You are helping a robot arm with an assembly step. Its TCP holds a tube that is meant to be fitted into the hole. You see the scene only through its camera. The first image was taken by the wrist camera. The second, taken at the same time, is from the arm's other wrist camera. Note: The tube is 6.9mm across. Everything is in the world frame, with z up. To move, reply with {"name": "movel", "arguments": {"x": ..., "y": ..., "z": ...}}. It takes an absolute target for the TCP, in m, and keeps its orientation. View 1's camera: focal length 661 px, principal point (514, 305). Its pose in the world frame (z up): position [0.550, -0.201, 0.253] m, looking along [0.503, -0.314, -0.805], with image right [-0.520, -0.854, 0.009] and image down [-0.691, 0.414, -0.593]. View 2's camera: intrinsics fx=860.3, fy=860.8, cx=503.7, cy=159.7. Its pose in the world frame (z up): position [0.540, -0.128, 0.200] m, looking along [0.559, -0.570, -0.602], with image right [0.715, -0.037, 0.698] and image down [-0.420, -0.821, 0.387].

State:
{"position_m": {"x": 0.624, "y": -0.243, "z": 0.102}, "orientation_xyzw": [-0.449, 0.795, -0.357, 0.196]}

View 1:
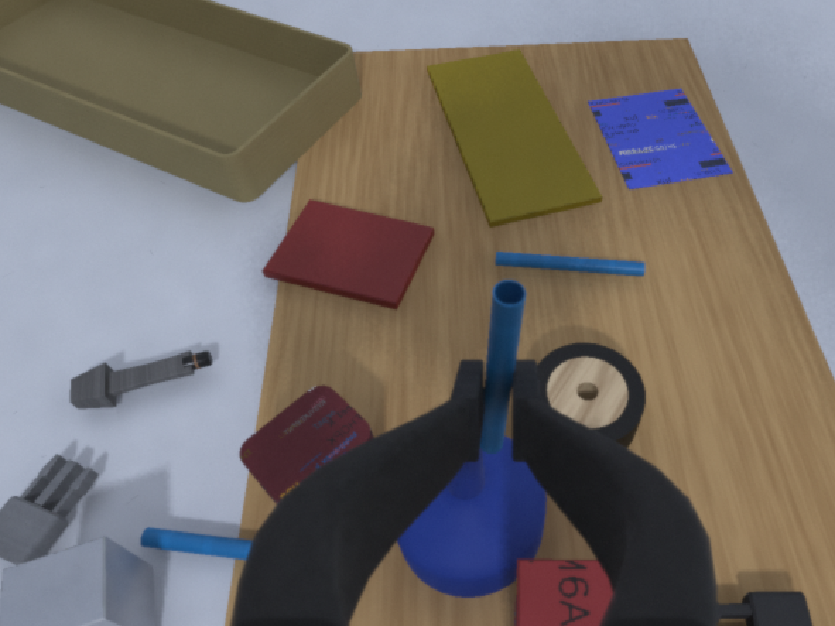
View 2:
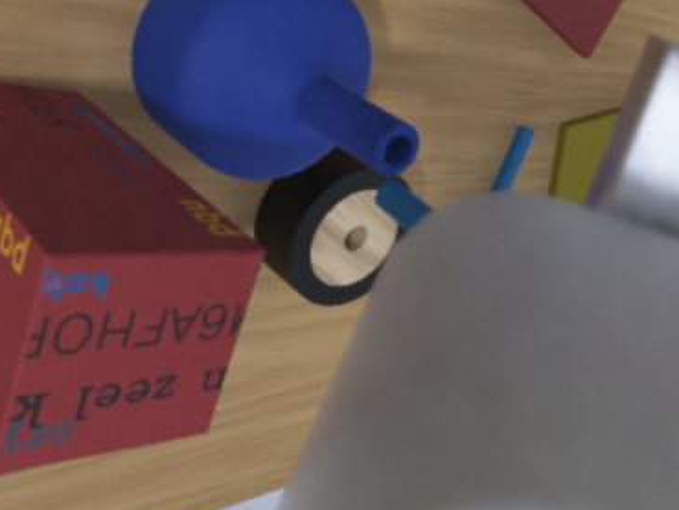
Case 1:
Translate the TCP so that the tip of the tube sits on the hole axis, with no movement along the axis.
{"name": "movel", "arguments": {"x": 0.630, "y": -0.236, "z": 0.102}}
